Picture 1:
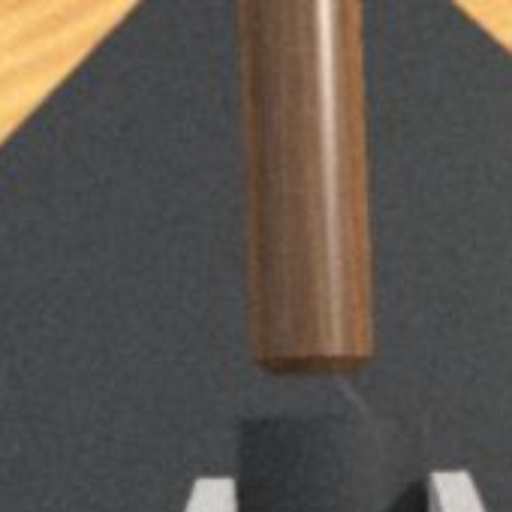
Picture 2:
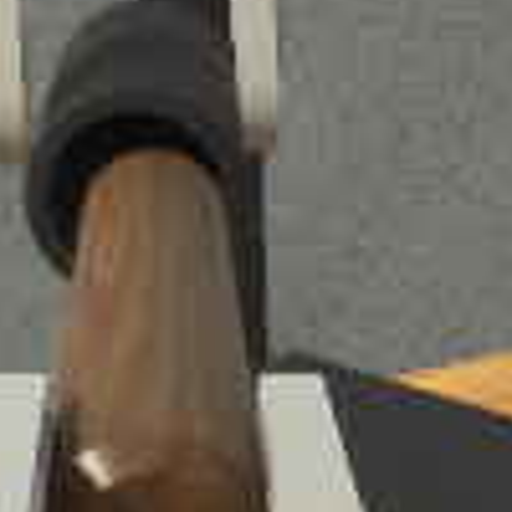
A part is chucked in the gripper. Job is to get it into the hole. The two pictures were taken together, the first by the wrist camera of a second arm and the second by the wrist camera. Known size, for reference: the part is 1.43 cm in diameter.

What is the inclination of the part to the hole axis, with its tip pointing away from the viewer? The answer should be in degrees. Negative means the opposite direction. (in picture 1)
+1
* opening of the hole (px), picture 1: [330, 416]
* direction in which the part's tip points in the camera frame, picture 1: [0.04, 1.00, -0.03]
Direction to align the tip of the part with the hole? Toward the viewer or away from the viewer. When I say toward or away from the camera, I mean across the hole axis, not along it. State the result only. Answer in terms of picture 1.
toward
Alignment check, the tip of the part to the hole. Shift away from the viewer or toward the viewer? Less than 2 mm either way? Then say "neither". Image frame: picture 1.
neither
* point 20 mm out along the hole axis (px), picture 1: [326, 249]
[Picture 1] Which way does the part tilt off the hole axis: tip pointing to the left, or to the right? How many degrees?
1° right
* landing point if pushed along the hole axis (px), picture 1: [314, 416]
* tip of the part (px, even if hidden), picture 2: [153, 216]
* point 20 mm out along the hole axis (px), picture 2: [130, 245]
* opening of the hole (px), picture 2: [134, 197]
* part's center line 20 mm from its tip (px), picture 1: [307, 208]
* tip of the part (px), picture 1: [313, 374]
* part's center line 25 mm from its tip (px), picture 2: [153, 276]
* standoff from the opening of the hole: 5.1 mm
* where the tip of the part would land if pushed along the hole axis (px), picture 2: [153, 204]
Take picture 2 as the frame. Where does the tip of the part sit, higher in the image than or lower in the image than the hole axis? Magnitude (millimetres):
0.7 mm lower
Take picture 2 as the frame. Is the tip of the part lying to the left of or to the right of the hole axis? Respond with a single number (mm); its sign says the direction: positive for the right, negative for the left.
+2.0
